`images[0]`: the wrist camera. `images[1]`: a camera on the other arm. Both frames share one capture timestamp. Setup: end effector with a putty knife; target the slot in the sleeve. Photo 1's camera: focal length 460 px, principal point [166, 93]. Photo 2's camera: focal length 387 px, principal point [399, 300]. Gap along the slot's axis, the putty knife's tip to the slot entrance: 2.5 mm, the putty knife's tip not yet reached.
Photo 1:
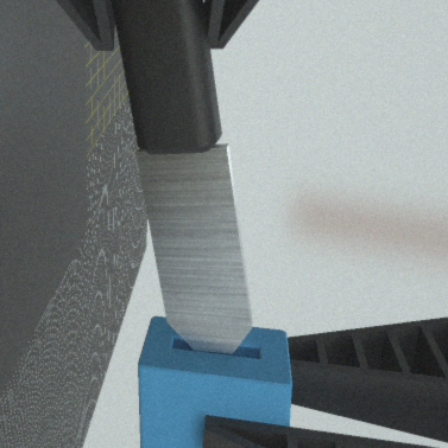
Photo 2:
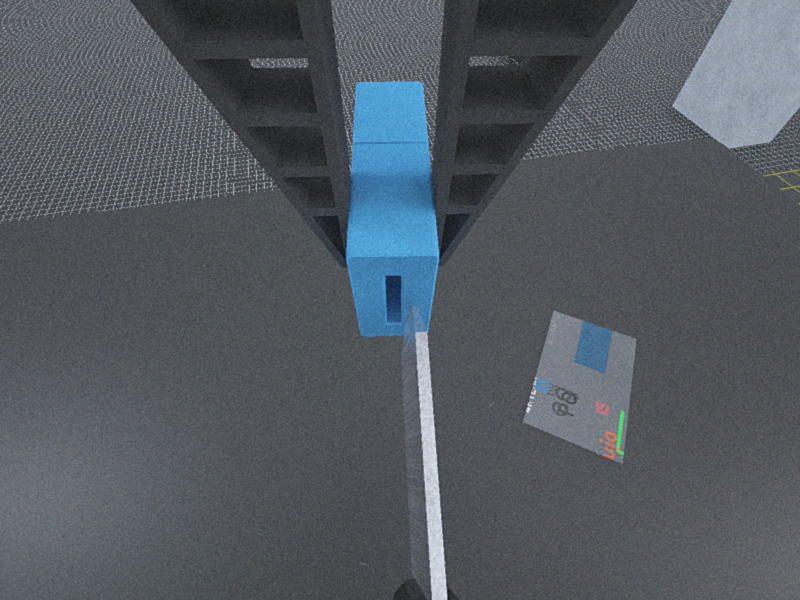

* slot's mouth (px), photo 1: [215, 346]
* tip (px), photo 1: [213, 350]
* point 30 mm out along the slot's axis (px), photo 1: [216, 239]
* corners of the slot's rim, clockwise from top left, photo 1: [173, 336], [258, 346], [259, 357], [171, 346]
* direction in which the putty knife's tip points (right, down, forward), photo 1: [0.16, 0.96, 0.22]
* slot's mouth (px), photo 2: [393, 302]
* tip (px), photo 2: [410, 312]
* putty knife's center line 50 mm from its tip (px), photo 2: [426, 571]
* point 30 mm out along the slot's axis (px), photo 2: [396, 437]
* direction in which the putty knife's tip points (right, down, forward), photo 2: [-0.04, -0.92, 0.38]
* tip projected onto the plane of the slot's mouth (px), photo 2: [410, 302]
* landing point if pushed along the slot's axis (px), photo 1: [213, 358]
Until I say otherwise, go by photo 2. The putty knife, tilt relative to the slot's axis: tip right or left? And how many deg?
left, 1°
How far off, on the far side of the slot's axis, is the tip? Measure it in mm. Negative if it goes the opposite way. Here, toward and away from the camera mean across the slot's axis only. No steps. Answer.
0.3
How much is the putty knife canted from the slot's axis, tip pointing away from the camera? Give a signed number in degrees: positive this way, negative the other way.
-8
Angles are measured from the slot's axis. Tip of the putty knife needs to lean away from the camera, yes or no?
Yes
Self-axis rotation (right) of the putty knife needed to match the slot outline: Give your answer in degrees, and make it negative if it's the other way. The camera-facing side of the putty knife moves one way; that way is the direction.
-7
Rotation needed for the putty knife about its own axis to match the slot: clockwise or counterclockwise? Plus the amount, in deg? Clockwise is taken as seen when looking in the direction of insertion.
counterclockwise, 7°
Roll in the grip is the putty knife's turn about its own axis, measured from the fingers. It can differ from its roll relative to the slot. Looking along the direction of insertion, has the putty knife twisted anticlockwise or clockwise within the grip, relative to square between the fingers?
clockwise
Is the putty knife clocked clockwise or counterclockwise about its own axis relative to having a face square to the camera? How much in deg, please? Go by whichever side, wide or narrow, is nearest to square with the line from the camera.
clockwise, 10°
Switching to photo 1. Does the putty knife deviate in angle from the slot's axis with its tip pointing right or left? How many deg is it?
right, 8°
